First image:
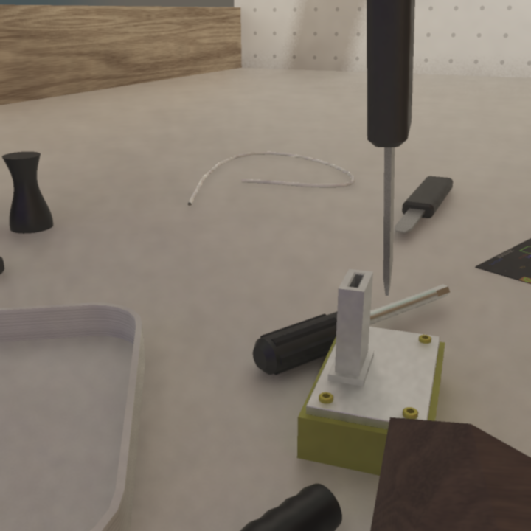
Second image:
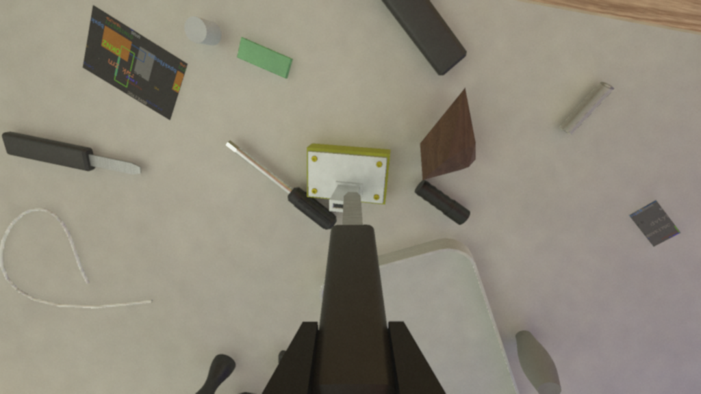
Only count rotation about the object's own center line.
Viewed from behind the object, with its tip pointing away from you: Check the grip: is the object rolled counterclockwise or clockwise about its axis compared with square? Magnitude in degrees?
0°
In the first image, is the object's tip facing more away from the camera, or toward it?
away
